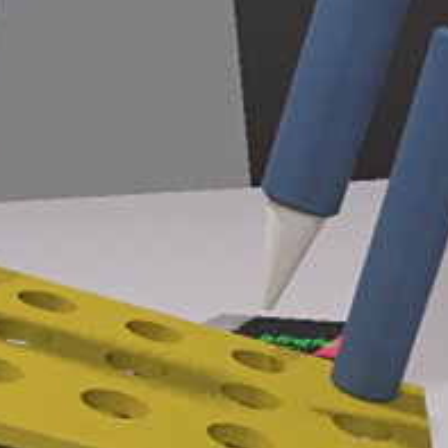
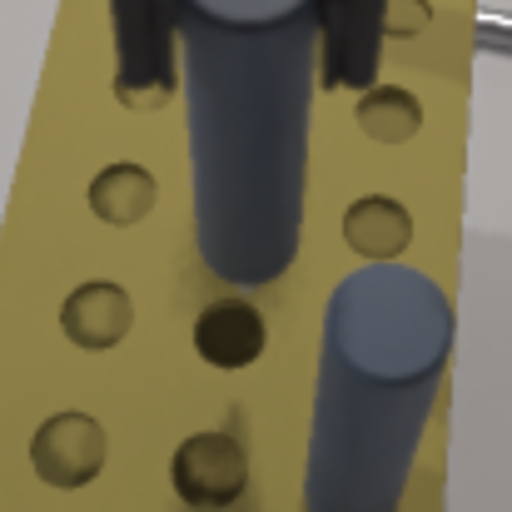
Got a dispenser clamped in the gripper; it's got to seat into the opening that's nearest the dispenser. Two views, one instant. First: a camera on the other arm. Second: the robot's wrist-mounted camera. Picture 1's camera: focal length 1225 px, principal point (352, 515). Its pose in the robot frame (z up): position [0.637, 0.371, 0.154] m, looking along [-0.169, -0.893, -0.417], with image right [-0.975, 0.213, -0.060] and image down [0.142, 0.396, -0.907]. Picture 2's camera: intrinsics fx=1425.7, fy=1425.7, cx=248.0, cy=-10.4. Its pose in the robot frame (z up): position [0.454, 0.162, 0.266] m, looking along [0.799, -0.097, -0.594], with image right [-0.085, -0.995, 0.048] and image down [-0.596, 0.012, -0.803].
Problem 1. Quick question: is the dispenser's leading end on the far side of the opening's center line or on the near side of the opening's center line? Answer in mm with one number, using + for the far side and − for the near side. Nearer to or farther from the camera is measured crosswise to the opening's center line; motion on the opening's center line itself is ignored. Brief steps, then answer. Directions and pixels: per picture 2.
Picture 2: tip at (248, 287), opening at (230, 333)
Picture 1: tip at (266, 309), opening at (250, 396)
Let g be the gap along the axis, d the offset away from picture 2's camera, and s the offset to the right in picture 2
s ≈ 3.1 mm
In picture 2 it looks 6.9 mm out along the axis: 0.35 g + 0.94 d - 0.02 s = 6.9
In picture 1 it looks 17.0 mm out along the axis: 0.94 g - 0.06 d + 0.33 s = 17.0
Solving: g = 17.1 mm, d = 1.1 mm
So: 1.1

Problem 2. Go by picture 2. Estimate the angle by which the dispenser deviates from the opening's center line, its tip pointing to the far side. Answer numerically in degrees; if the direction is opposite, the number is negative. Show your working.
Tip at (248, 287)
50 mm back along its center line: (248, 153)
If it were straight, that would be at (248, 141)
The difference has a component of 12.4 px to the near side
At about 6.88 px/mm, that's 12.4 / 6.88 = 1.8 mm
Its rear end leans asin(1.8 / 50) = 2° that way, so its tip points to the far side
So: 2

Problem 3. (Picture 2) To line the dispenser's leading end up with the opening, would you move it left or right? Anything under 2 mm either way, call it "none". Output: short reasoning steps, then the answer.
Tip at (248, 287), opening at (230, 333)
Gap along the axis ≈ 17.0 mm
Pushed straight in, it lands at (248, 326)
Its miss has a component of 18.5 px right
Scale that way ≈ 5.92 px/mm
Offset = 18.5 / 5.92 = 3.1 mm
So: Left
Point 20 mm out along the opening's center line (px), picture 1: (277, 300)
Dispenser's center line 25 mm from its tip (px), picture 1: (305, 184)
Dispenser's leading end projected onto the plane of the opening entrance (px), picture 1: (244, 389)
